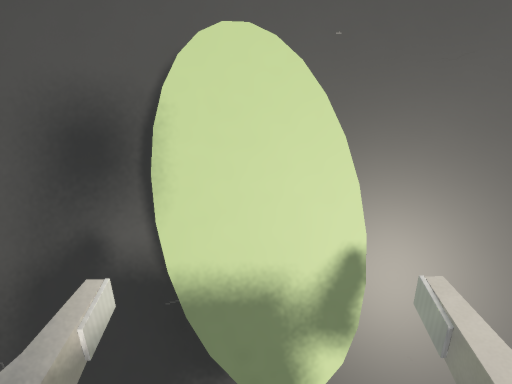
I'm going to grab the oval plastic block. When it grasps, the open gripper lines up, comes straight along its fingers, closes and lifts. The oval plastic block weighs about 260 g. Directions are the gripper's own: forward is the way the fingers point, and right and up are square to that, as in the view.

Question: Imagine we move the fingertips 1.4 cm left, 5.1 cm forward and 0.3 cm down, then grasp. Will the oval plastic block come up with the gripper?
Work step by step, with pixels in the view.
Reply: Open fingertips: (121, 213) and (332, 210)
Their height above the table: 2.4 cm
Way in: a finger hits the oval plastic block at (342, 246).
Answer: No

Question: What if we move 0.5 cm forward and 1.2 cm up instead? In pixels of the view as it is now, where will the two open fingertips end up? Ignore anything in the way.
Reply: (111, 245) and (415, 241)

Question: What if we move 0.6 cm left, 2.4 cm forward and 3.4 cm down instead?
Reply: (135, 321) and (361, 319)
